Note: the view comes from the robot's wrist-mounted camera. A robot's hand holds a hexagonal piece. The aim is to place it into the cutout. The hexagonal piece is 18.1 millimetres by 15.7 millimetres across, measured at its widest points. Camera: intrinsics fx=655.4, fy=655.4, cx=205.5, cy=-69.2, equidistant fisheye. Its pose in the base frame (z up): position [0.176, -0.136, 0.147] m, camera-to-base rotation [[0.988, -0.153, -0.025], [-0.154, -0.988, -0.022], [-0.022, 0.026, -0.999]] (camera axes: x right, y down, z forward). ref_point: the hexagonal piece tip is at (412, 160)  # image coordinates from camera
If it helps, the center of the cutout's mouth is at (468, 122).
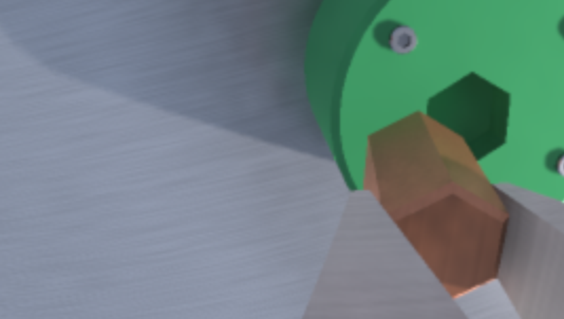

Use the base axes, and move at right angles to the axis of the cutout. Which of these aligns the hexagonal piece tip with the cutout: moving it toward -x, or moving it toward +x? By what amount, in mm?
13.6 mm +x
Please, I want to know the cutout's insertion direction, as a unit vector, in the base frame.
[0.00, 0.00, -1.00]
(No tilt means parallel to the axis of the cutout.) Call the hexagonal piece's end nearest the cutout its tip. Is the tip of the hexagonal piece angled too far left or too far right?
Too far right
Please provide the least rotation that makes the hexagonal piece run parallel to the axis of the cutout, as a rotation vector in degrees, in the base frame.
[2, 9, 0]
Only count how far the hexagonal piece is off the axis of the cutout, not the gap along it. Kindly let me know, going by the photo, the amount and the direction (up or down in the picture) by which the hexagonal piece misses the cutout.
Down, 2.9 mm
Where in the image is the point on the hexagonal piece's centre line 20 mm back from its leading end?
(429, 211)
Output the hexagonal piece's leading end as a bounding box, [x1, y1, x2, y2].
[369, 117, 454, 200]
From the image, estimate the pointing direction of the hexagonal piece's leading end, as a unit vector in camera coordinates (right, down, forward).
[0.17, -0.02, 0.98]
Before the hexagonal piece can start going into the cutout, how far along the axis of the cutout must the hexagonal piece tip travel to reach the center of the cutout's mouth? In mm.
9.3 mm
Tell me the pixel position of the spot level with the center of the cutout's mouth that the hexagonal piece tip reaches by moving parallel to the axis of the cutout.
(397, 141)
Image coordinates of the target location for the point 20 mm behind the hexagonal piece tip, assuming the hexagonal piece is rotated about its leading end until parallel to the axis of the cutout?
(450, 210)
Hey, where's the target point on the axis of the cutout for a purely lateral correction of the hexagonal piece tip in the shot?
(487, 138)
